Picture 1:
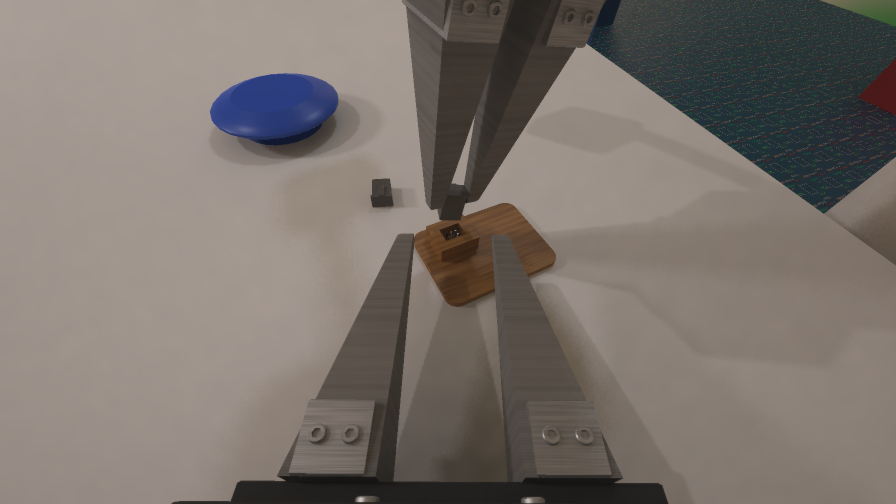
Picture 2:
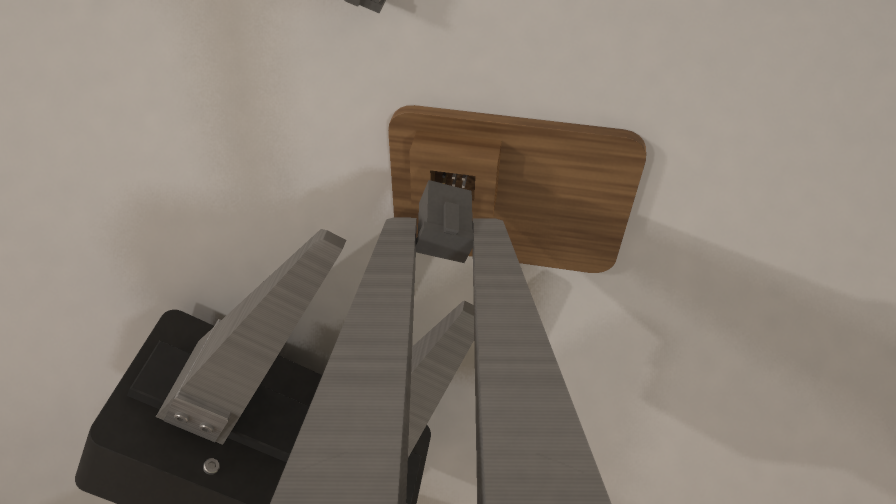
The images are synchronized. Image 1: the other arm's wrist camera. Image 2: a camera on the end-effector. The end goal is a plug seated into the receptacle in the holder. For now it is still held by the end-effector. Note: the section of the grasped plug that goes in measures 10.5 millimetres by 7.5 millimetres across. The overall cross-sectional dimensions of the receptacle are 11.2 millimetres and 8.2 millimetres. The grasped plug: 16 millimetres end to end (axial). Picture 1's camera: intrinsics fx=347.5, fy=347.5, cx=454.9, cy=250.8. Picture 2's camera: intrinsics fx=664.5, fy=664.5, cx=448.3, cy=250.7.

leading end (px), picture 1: (448, 215)
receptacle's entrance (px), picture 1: (452, 231)
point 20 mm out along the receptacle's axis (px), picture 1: (453, 202)
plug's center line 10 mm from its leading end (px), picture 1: (452, 200)
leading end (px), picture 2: (445, 195)
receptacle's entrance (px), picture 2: (452, 185)
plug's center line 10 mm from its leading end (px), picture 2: (444, 226)
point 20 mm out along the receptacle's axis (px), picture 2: (437, 243)
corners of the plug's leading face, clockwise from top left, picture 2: (428, 179), (471, 190), (460, 211), (419, 201)
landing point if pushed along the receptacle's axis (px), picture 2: (451, 173)
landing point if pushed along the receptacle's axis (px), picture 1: (448, 226)

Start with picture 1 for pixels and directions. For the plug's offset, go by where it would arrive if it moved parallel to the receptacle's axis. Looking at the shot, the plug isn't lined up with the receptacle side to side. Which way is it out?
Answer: Left

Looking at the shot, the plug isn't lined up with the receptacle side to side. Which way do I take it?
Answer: Right

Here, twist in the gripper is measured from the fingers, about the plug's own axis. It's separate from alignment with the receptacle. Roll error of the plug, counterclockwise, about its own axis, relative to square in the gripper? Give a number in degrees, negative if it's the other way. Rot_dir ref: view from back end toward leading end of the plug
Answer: -18

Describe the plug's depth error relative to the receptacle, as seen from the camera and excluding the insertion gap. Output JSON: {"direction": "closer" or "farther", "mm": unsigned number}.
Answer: {"direction": "farther", "mm": 3.2}

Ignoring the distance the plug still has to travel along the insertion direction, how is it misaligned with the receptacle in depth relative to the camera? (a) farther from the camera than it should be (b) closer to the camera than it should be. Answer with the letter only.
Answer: a

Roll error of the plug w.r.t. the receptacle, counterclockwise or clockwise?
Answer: clockwise

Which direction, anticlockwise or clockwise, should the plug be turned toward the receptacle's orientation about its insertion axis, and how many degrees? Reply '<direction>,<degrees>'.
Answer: anticlockwise,18

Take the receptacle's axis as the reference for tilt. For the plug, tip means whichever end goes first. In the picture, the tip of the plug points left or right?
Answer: left

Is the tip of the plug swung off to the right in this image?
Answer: No.

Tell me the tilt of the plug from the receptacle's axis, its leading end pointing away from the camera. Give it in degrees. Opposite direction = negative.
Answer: -4

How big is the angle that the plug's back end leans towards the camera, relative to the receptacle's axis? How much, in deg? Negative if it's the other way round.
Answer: -4

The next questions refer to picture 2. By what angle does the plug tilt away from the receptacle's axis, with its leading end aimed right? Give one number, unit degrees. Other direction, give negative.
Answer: -10
